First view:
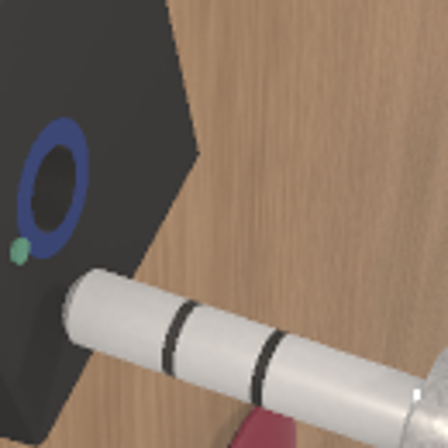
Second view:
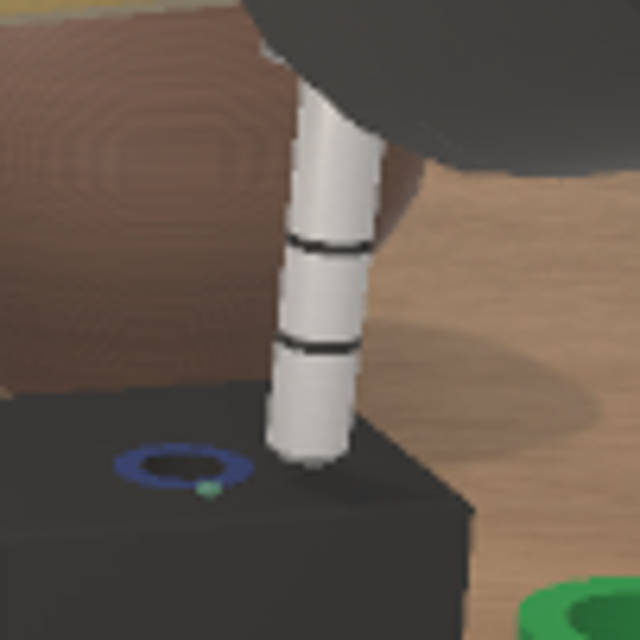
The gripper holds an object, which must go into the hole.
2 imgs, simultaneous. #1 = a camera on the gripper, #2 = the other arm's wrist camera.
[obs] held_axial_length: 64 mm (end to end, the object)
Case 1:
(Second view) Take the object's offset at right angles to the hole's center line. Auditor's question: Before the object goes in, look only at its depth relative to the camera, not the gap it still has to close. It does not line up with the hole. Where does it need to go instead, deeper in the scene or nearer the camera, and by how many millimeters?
Deeper in the scene, 1.0 mm
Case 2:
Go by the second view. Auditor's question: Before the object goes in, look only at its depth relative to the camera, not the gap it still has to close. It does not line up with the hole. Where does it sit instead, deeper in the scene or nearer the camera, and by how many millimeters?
Nearer the camera, 1.0 mm
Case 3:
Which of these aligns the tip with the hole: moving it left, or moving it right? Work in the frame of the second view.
Left
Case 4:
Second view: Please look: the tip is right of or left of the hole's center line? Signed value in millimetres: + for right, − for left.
9.5
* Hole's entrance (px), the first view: [54, 189]
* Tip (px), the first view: [77, 302]
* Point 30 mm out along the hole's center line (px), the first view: [425, 287]
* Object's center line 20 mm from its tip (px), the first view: [307, 381]
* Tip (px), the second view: [306, 454]
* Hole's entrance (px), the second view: [183, 466]
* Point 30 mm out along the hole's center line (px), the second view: [194, 72]
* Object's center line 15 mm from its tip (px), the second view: [326, 264]
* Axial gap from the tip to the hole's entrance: 1.7 mm
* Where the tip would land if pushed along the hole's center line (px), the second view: [304, 475]
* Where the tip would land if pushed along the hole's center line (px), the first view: [57, 297]
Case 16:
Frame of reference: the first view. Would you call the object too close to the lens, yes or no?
No
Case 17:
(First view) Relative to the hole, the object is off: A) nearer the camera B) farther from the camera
B
